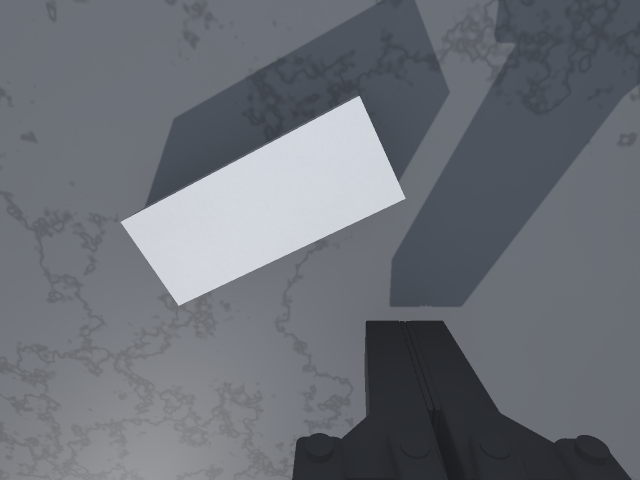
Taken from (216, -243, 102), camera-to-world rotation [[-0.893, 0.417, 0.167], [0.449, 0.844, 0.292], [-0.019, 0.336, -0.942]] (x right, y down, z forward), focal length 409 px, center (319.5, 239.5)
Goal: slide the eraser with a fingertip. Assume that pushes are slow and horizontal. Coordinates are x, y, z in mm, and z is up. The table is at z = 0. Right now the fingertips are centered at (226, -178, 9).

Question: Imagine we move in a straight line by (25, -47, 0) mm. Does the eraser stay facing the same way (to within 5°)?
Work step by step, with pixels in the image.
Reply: The push goes from (403, 344) to (229, 233).
In the image, it goes mostly left.
The center of mass is at (264, 203).
The push's line passes below the center of mass.
Pushing left, below the center of mass, turns it clockwise.
Answer: No.

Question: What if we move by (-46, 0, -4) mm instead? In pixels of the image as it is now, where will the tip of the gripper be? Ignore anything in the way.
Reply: (566, 268)
